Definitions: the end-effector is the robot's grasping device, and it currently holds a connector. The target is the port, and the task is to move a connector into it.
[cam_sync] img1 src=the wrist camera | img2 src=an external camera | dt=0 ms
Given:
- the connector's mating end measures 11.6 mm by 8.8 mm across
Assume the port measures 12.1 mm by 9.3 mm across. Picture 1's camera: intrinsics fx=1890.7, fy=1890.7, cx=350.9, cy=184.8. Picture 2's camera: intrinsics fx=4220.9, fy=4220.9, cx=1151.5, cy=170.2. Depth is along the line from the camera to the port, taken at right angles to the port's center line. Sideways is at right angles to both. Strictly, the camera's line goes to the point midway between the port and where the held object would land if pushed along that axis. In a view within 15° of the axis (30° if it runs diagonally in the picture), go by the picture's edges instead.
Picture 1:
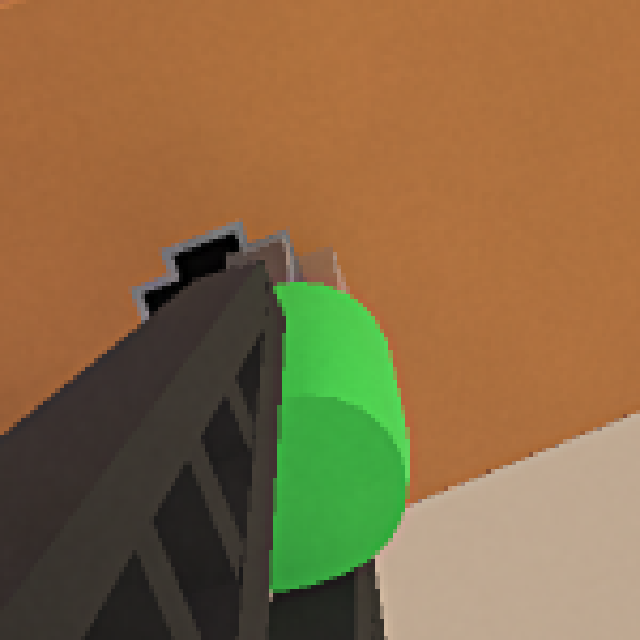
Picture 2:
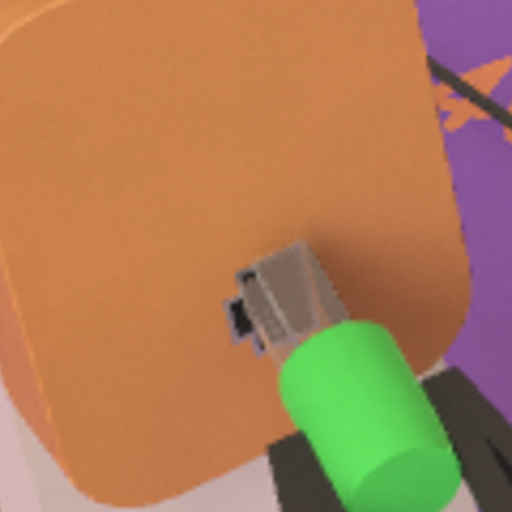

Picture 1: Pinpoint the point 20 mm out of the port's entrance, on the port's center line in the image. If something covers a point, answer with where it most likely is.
[281, 406]

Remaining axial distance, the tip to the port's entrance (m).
0.0014 m

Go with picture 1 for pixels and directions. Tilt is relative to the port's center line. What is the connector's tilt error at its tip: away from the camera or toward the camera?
The tip is off by 7° away from the camera.

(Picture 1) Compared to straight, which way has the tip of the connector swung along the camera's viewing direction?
Away from the camera

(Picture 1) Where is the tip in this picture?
[277, 304]

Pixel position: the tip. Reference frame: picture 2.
[284, 278]

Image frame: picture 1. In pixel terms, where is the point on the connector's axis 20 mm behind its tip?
[285, 401]

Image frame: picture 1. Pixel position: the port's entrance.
[224, 304]

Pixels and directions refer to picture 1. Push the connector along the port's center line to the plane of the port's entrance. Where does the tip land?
[273, 298]

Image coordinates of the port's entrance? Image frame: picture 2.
[277, 300]

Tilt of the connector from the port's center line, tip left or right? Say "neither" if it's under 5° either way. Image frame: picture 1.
right

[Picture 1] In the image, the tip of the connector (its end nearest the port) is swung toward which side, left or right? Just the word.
right

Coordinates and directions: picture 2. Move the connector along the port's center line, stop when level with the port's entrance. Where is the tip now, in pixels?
[279, 272]

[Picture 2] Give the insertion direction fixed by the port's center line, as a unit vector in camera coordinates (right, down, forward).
[-0.58, -0.51, 0.63]

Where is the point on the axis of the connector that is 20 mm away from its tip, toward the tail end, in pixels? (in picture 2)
[353, 398]

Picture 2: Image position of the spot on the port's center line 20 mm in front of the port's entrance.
[355, 392]

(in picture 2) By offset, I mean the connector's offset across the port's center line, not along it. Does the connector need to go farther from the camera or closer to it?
Farther from the camera, by 3.4 mm.

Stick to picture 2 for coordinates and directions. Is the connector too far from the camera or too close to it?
Too close to the camera, by 3.4 mm.
